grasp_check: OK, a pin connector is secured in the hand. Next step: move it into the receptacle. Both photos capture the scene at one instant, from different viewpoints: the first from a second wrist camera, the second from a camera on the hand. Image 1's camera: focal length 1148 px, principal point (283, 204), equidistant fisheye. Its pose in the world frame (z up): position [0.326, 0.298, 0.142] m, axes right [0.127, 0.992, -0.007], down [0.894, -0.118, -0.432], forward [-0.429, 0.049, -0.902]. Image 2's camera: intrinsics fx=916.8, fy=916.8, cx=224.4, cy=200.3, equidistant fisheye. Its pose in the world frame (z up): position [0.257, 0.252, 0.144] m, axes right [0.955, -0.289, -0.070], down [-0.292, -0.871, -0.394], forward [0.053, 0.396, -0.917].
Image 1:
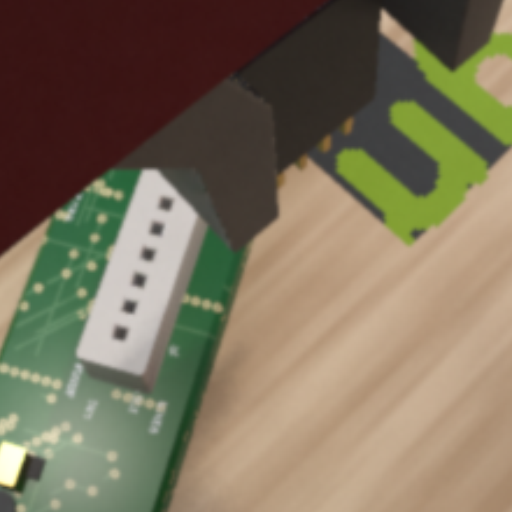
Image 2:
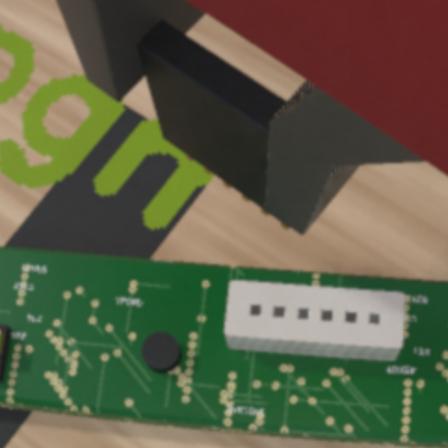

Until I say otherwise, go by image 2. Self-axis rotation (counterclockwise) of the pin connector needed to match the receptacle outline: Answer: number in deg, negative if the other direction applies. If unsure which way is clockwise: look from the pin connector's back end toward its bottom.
+33

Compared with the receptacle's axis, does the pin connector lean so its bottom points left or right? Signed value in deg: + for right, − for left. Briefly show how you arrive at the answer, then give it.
Bottom at (237, 191)
30 mm back along its center line: (223, 89)
If it were straight, that would be at (222, 85)
The difference has a component of 0.9 px right
At about 8.76 px/mm, that's 0.9 / 8.76 = 0.1 mm
Its back end leans asin(0.1 / 30) = 0° that way
So: 0

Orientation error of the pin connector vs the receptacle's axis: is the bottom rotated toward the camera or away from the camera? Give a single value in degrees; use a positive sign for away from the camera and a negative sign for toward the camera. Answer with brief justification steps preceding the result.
If it were straight, the pin connector would be seen about 24° from end-on
It's seen about 23° from end-on
Its back end leans 24 - 23 = 1° toward the camera, so its bottom points away from the camera
So: +1

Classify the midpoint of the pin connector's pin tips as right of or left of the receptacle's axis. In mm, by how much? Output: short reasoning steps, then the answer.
Bottom at (237, 191), receptacle at (315, 314)
Gap along the axis ≈ 8.6 mm
Pushed straight in, it lands at (240, 214)
Its miss has a component of 69.6 px left
Scale that way ≈ 6.72 px/mm
Offset = 69.6 / 6.72 = 10.4 mm
So: left, 10.4 mm

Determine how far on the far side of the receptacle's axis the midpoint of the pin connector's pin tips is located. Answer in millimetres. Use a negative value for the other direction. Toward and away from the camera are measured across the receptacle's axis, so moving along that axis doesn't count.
+16.4

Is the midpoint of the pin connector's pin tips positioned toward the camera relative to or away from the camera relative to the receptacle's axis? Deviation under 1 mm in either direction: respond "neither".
away
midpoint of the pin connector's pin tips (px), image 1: (290, 174)
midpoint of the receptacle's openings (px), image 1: (143, 267)
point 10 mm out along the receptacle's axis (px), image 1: (132, 233)
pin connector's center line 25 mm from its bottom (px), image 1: (283, 56)
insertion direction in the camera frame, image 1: [0.01, 0.43, 0.90]
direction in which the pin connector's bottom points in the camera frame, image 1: [0.03, 0.43, 0.90]
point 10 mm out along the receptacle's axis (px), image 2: (317, 293)
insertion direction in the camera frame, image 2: [0.07, 0.39, 0.92]
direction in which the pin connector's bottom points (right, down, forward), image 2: [0.07, 0.37, 0.92]
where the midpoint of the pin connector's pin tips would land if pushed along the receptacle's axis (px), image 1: (290, 206)
